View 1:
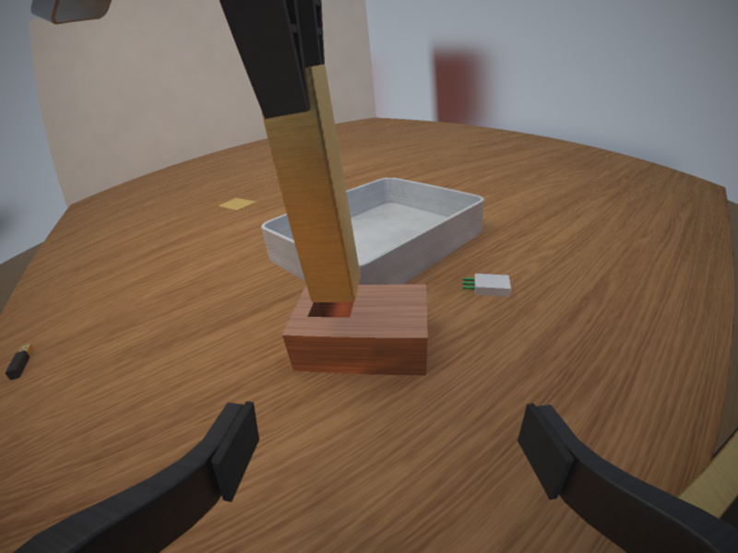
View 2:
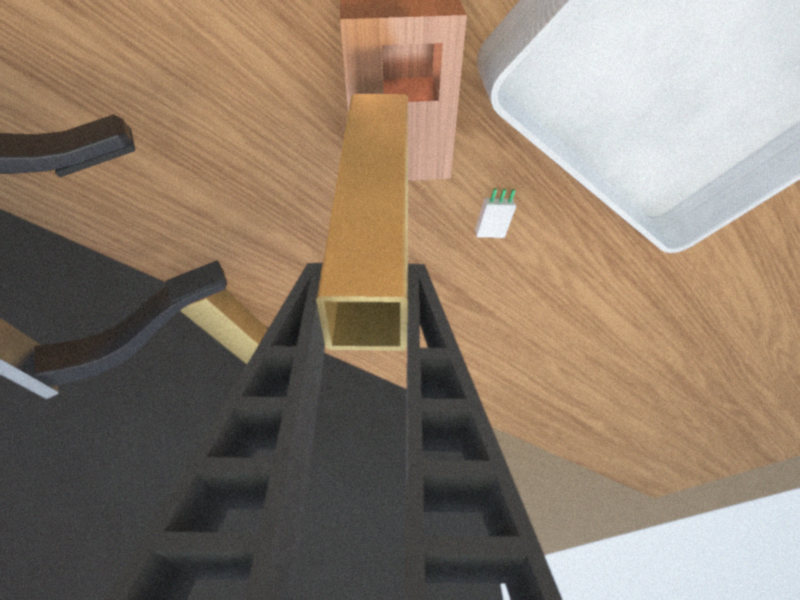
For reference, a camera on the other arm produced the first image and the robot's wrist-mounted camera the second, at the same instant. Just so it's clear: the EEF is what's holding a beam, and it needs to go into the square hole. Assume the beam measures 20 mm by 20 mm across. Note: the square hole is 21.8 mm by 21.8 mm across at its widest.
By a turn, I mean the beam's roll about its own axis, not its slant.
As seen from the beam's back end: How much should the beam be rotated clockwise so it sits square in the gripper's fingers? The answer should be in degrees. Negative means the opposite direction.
0
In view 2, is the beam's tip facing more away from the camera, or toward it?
Away
